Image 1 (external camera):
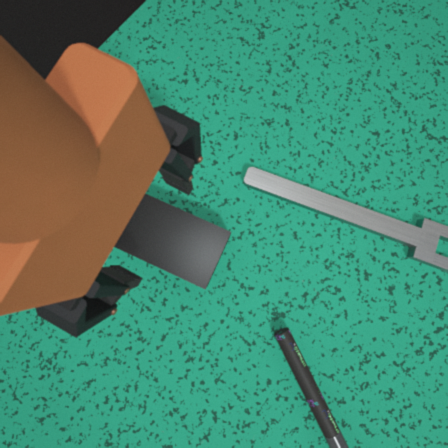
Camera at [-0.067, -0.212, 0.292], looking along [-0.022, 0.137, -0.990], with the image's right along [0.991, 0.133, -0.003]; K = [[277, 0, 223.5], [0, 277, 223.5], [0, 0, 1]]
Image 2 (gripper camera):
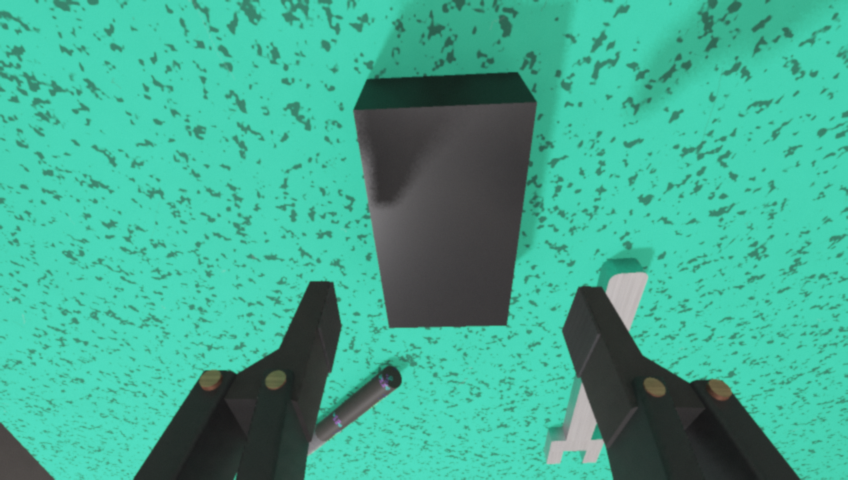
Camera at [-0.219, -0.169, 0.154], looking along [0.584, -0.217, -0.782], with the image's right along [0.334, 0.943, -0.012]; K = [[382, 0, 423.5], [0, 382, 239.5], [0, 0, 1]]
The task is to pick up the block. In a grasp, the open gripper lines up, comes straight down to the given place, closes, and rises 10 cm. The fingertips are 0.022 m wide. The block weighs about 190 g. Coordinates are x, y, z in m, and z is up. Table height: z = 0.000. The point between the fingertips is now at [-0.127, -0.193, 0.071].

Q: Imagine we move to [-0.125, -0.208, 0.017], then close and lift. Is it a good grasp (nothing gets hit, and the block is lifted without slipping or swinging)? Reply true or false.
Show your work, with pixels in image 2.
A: Open fingertips: [332, 223] and [500, 226]
Their height above the table: 0.017 m
Way in: a finger hits the block at [512, 230].
Answer: false

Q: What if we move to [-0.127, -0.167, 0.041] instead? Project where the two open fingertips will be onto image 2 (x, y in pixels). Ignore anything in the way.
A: [416, 228] and [618, 231]
